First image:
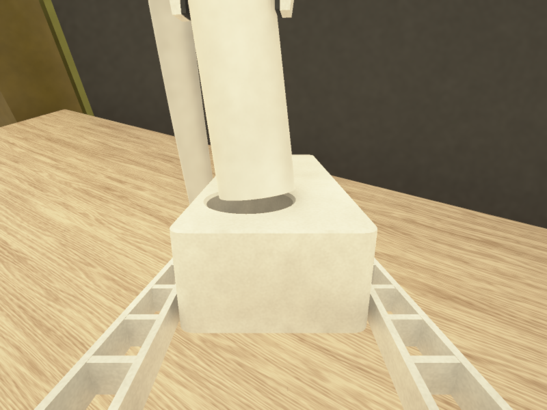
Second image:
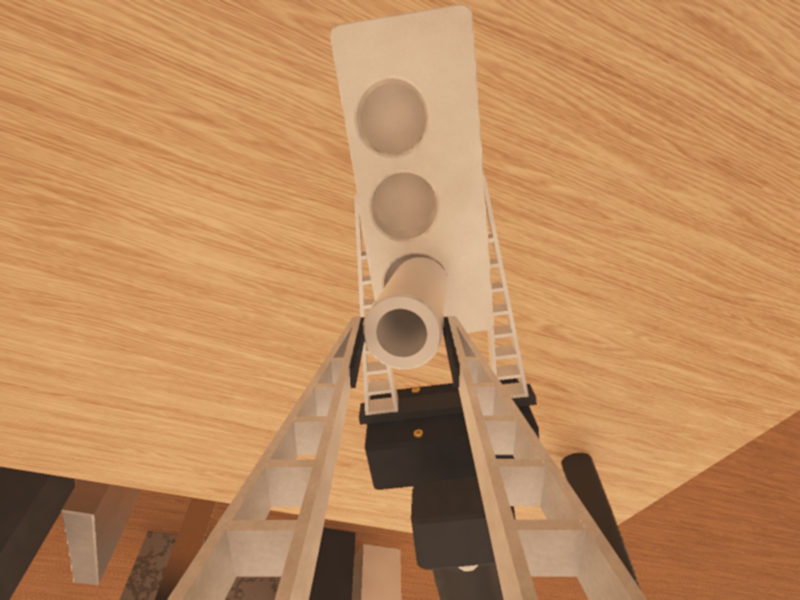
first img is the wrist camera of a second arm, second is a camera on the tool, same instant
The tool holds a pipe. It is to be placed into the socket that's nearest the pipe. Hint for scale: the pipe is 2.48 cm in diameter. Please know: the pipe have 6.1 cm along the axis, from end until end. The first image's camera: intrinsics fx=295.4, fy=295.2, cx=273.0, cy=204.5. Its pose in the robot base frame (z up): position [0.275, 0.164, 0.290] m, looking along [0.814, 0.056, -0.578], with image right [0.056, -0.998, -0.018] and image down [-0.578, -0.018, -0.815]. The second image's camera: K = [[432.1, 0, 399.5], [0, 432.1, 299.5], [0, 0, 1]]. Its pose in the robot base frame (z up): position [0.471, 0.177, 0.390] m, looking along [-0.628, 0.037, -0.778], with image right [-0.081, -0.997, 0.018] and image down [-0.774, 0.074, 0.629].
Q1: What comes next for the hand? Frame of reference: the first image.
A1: Swing the pipe's back end 6° to the right and 7° toward the viewer, pivoting on its tip. Shift the pipe 2.4 mm to the left. Then push it straight in.
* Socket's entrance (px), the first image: (250, 198)
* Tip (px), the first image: (257, 192)
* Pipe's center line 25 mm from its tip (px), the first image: (247, 113)
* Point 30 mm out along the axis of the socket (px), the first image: (247, 101)
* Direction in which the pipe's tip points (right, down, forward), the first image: [0.12, 0.97, 0.20]
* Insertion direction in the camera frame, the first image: [0.00, 0.95, 0.30]
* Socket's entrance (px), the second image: (415, 284)
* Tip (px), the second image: (420, 285)
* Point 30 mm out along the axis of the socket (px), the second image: (416, 310)
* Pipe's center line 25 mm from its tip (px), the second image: (414, 300)
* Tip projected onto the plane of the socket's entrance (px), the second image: (420, 283)
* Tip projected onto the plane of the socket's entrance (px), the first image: (257, 198)
